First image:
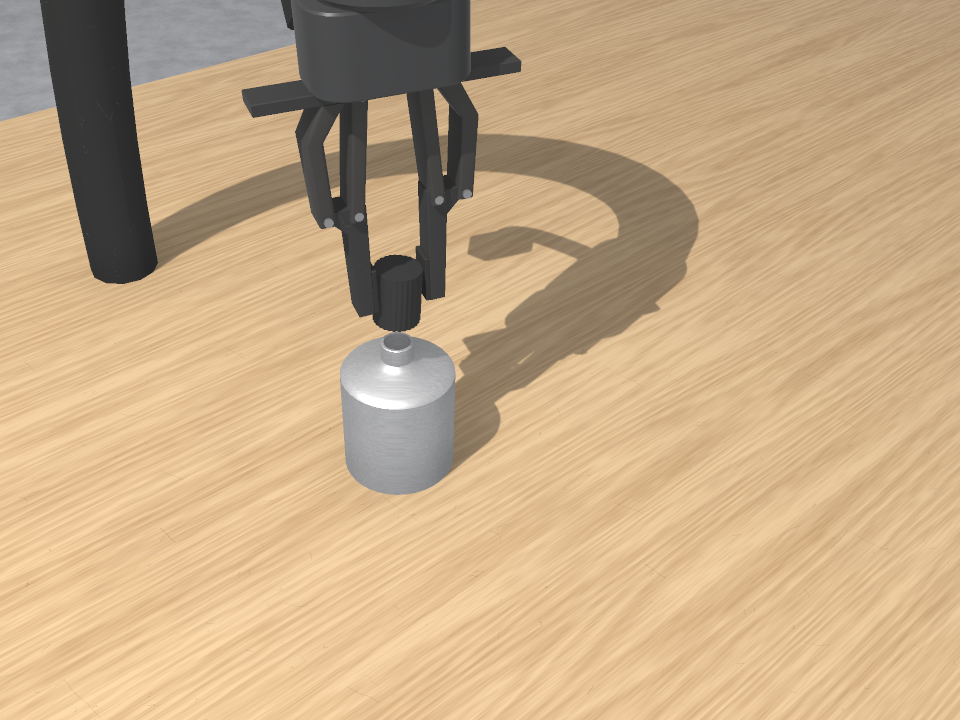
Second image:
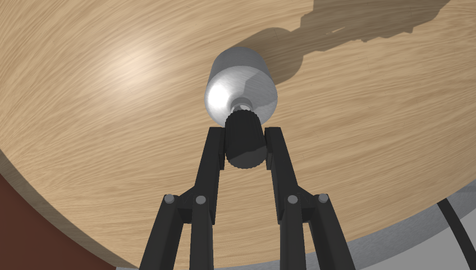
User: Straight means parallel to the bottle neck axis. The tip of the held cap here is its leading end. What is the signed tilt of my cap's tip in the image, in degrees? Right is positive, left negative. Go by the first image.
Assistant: -3°
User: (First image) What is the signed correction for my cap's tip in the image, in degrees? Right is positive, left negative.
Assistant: 3°
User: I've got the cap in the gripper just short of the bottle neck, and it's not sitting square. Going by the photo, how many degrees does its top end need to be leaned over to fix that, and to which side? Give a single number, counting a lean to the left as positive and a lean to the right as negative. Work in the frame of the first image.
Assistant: 3°
